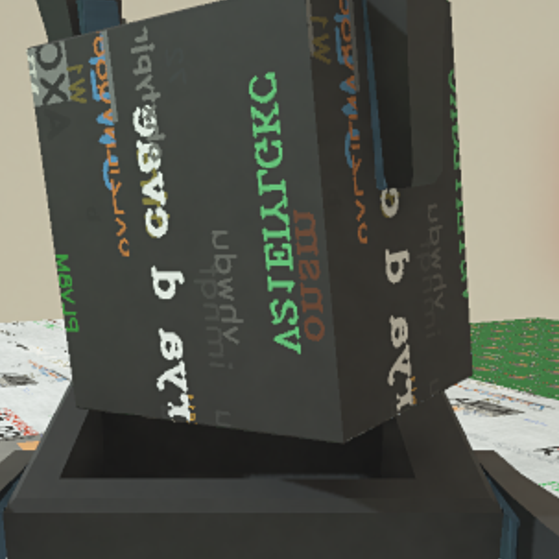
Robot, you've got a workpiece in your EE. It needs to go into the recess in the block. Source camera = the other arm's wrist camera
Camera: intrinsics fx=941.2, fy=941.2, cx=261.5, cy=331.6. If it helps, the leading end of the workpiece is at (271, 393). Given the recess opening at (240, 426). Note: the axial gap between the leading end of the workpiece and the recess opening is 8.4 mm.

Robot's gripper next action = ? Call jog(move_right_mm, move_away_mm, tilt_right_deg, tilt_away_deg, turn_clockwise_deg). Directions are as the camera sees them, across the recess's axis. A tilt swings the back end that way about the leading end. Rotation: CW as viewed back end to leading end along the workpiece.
jog(-5.4, 4.8, 6, -8, -38)
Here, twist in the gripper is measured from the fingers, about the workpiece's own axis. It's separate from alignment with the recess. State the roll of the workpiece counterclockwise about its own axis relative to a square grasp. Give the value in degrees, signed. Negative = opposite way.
0
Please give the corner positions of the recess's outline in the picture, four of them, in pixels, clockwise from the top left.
(99, 384), (384, 384), (416, 479), (58, 479)
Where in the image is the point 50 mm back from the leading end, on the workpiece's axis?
(241, 90)
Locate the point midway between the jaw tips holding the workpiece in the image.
(243, 197)
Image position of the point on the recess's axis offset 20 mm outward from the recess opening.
(239, 319)
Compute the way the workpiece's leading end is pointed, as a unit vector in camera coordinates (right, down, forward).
[0.10, 0.98, 0.18]
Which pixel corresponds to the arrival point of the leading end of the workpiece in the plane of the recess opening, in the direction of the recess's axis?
(271, 438)
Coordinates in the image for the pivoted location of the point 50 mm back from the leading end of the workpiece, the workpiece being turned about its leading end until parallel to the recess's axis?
(272, 89)
